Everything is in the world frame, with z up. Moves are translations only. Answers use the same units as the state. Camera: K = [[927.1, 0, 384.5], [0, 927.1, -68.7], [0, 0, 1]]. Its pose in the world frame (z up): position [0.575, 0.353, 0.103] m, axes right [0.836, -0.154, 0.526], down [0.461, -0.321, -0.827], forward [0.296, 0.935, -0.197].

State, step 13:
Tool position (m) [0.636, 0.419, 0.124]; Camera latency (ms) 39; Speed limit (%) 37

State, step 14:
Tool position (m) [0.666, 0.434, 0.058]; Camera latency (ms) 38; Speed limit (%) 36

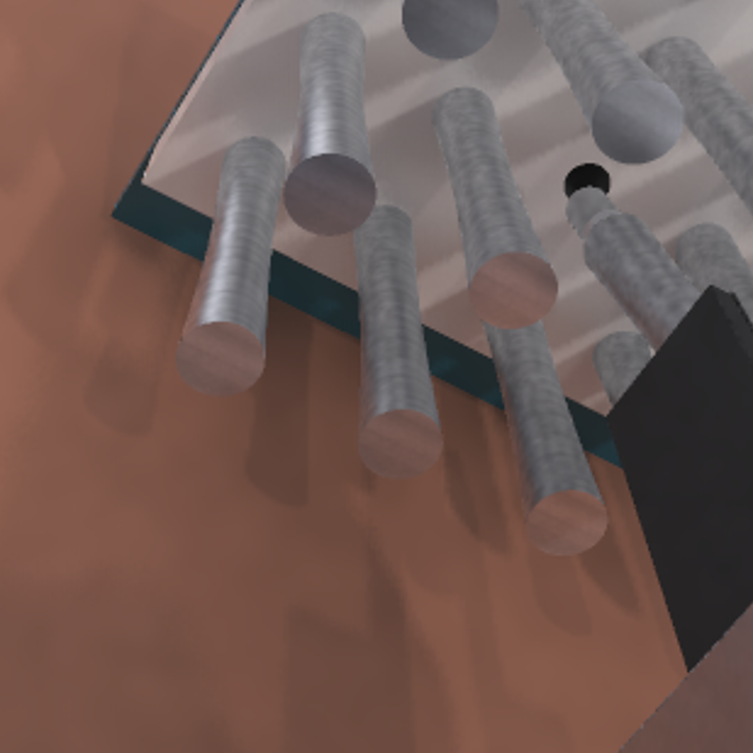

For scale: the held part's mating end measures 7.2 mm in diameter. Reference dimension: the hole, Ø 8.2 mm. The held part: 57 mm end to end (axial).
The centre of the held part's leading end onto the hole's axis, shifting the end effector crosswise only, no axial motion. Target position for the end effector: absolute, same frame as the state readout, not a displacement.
[0.671, 0.433, 0.057]
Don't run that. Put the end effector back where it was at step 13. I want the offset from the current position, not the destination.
[-0.030, -0.015, 0.066]
